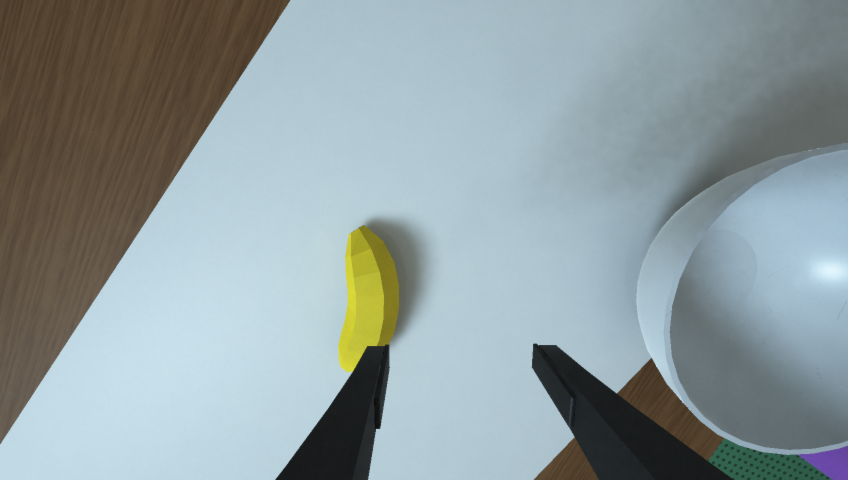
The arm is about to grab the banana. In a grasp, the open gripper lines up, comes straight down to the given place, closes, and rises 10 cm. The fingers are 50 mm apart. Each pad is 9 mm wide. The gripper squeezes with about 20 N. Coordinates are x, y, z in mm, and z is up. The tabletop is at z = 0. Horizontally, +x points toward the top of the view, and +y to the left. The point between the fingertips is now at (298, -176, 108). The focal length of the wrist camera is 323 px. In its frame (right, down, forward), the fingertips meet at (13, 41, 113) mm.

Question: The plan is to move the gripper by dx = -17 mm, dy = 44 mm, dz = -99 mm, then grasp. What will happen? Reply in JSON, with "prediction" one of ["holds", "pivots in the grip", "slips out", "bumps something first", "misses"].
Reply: {"prediction": "holds"}

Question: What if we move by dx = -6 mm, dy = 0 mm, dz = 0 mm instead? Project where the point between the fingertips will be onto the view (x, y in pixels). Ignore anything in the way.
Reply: (460, 372)

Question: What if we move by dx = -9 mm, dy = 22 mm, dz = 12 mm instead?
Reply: (395, 402)

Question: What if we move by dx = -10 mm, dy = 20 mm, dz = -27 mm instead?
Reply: (407, 345)
